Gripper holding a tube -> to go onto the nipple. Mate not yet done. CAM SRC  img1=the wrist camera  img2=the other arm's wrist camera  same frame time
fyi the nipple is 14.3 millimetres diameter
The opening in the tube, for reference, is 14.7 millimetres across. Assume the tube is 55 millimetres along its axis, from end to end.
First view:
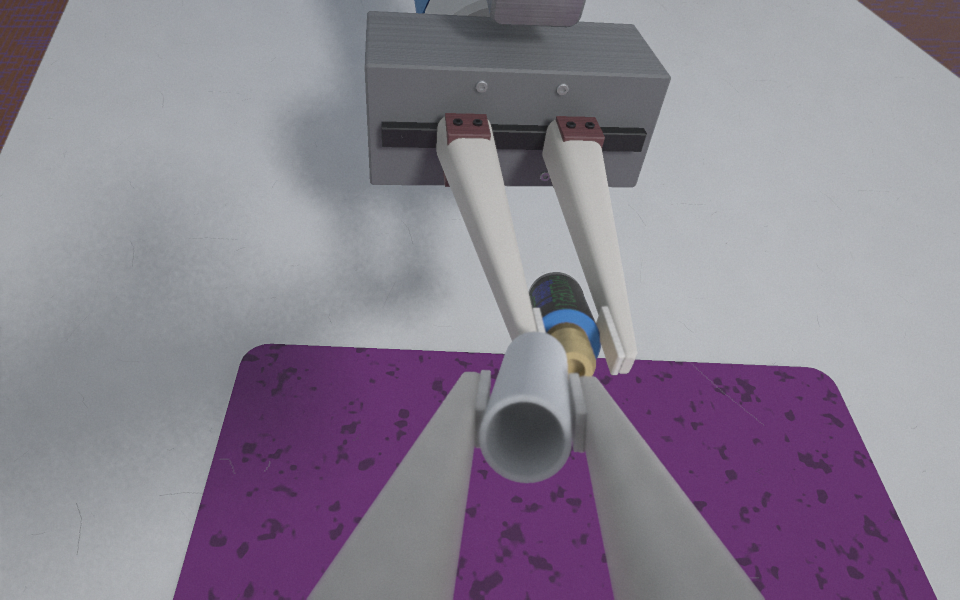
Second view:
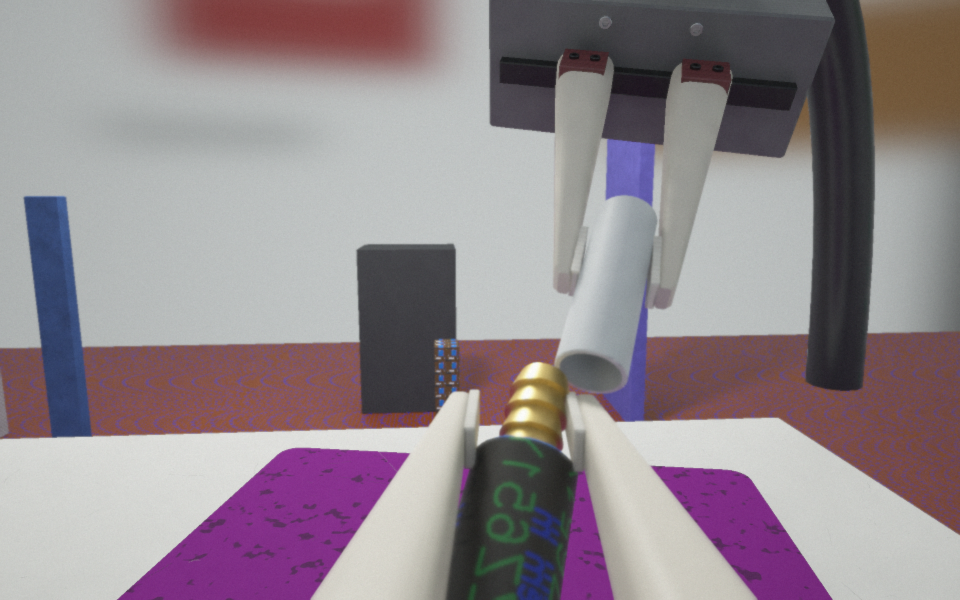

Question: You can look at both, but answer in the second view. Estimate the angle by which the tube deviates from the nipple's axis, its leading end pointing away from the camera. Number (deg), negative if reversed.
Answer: 5

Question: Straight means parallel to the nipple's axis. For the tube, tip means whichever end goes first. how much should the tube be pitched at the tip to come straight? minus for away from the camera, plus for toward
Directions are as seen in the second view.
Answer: +5°

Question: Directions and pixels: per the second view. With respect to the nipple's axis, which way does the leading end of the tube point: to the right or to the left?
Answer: Left

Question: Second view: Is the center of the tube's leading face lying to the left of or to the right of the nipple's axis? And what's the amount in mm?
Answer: 10.3 mm right

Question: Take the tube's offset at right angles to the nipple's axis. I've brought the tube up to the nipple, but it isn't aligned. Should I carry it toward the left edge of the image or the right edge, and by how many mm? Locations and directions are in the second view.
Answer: The left edge, 10.3 mm

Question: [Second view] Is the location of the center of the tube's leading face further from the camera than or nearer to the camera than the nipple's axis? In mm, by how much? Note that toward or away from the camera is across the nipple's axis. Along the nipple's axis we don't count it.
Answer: 3.3 mm nearer

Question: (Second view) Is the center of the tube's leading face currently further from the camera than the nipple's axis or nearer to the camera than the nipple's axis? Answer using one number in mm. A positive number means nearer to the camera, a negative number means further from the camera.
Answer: 3.3
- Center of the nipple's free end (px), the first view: (572, 371)
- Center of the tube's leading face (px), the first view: (535, 361)
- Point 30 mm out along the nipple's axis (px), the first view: (583, 419)
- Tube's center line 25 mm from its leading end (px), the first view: (531, 390)
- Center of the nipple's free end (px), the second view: (544, 378)
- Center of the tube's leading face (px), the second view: (590, 373)
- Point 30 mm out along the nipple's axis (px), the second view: (562, 292)
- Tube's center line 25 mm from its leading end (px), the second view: (608, 294)
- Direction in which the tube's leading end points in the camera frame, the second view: [-0.30, 0.73, -0.61]
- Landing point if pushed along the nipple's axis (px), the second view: (589, 378)
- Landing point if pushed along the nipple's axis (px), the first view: (535, 359)

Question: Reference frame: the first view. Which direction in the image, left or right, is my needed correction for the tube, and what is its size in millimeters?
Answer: Right, 9.6 mm

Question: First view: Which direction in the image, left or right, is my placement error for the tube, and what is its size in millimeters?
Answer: Left, 9.6 mm

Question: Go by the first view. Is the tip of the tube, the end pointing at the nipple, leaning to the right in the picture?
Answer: Yes

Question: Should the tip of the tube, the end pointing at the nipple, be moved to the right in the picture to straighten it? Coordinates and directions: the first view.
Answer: No
